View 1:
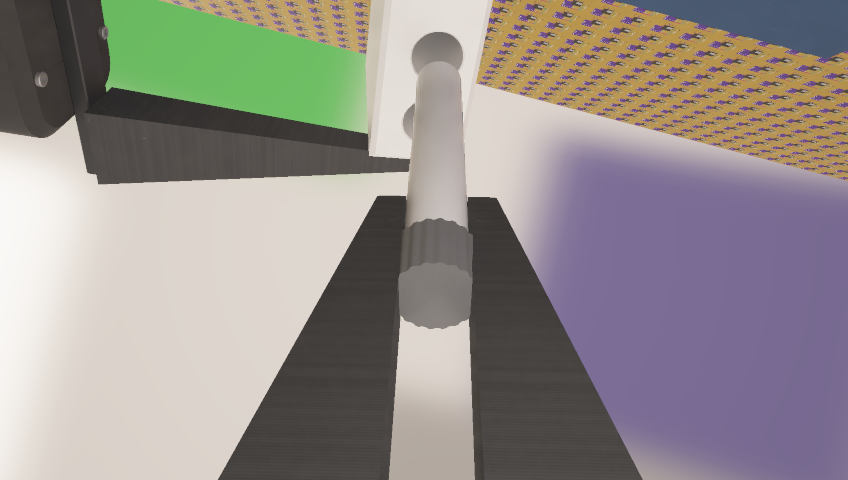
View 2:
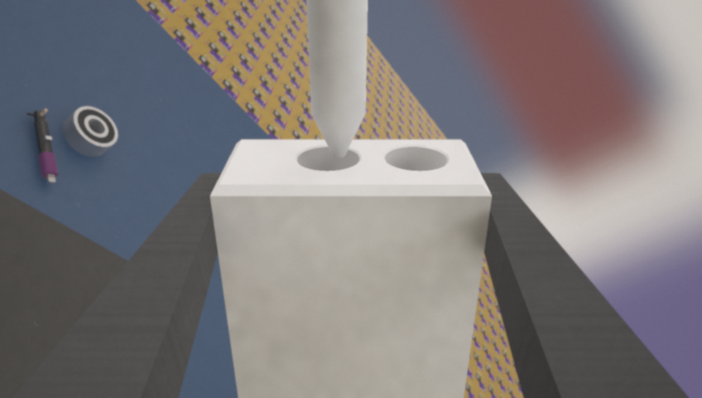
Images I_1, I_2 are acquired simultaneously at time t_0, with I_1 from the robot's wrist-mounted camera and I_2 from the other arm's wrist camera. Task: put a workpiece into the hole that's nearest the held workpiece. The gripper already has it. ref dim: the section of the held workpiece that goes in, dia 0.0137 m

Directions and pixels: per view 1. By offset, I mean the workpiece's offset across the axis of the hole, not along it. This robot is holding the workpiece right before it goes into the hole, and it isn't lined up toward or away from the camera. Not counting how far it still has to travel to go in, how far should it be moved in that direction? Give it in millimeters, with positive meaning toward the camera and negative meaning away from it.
+3 mm
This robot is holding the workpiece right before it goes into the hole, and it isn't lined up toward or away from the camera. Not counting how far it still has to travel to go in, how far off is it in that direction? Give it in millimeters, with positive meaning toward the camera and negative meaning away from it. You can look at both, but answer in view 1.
-3 mm
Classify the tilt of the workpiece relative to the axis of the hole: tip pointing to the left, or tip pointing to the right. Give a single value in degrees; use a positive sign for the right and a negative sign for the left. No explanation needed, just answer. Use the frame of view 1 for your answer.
6
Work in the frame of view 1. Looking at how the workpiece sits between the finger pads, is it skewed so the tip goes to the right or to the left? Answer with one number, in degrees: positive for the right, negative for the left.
0
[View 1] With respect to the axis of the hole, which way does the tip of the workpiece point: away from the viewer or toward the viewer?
away
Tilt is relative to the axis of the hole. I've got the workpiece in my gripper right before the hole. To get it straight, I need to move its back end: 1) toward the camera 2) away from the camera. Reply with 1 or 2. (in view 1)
2
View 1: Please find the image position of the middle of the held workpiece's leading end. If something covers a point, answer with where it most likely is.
(439, 66)
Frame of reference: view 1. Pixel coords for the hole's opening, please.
(437, 57)
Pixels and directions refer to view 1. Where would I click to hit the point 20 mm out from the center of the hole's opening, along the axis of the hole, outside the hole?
(444, 84)
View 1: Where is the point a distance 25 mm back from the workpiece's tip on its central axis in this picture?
(438, 100)
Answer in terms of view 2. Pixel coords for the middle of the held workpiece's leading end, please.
(338, 154)
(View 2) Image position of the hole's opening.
(328, 157)
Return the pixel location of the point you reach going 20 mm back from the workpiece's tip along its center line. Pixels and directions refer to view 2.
(338, 83)
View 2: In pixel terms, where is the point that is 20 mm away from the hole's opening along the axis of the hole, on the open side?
(326, 82)
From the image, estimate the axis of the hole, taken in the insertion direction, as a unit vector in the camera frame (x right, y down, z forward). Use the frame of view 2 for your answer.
[0.00, 0.88, 0.47]
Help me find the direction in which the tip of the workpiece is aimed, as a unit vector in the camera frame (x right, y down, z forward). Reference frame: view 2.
[0.00, 0.83, 0.56]
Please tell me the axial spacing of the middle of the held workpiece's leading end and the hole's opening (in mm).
0
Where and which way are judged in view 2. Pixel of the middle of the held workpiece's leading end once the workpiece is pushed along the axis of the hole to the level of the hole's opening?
(338, 155)
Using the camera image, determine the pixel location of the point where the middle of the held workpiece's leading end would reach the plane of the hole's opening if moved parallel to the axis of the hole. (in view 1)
(439, 66)
